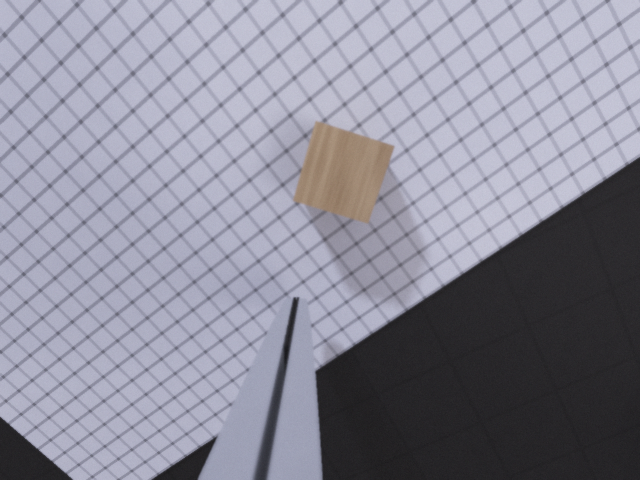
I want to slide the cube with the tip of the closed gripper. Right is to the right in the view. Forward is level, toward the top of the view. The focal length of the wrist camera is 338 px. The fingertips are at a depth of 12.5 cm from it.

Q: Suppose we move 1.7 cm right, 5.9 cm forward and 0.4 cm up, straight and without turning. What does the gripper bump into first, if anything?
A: The cube
